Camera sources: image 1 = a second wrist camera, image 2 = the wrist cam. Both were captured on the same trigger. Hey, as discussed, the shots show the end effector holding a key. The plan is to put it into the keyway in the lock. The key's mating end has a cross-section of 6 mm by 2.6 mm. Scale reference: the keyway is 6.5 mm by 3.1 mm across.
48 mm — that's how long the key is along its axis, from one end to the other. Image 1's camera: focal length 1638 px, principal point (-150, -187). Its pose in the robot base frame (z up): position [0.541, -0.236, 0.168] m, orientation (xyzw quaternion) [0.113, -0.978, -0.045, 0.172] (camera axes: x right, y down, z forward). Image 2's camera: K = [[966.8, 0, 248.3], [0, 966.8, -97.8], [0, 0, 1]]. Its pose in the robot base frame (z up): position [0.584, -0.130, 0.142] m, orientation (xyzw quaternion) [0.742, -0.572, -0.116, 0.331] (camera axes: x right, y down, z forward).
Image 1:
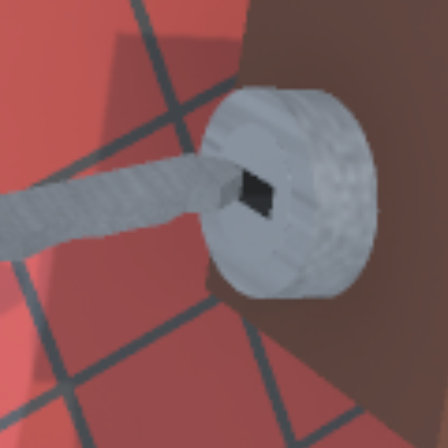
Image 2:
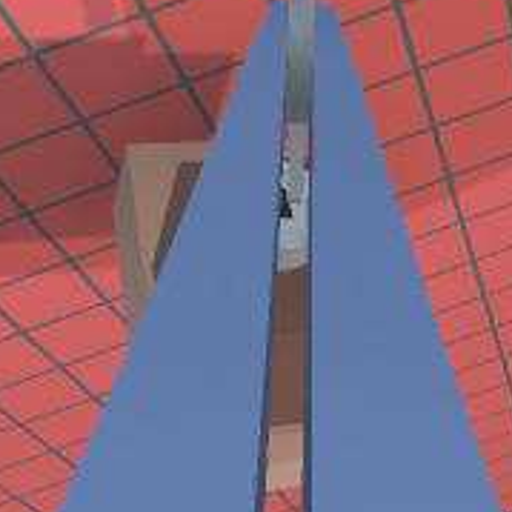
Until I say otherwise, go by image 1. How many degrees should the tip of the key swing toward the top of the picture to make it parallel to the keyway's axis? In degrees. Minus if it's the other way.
-12
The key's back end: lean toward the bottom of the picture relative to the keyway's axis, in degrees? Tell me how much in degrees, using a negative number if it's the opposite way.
+12
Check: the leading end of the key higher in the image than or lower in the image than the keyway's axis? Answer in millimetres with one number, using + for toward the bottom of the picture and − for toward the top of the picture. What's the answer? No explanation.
-1.1
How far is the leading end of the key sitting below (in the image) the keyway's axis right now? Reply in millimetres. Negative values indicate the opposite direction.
-1.1
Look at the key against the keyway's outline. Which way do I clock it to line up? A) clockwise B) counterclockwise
B
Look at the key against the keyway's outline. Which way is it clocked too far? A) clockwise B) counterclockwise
A
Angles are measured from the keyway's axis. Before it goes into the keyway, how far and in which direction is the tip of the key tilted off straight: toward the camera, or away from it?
5° toward the camera
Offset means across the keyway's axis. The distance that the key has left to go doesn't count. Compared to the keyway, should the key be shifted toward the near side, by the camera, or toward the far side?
Toward the far side, 1.7 mm.
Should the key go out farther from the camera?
Yes
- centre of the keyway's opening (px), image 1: (252, 191)
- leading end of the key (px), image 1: (236, 178)
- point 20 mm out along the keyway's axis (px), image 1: (54, 188)
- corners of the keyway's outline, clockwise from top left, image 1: (235, 163), (275, 187), (270, 220), (230, 195)
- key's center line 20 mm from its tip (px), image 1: (31, 224)
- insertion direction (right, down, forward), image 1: [0.94, 0.09, 0.34]
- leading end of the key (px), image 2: (294, 199)
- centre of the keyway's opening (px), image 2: (281, 202)
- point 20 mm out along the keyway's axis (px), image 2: (308, 131)
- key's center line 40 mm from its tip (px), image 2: (300, 44)
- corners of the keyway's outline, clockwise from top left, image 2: (268, 188), (284, 187), (293, 218), (277, 219)
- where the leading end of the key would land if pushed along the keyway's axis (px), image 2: (291, 208)
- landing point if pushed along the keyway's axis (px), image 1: (262, 178)
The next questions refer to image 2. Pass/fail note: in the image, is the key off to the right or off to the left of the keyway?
Off to the right
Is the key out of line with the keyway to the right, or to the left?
right
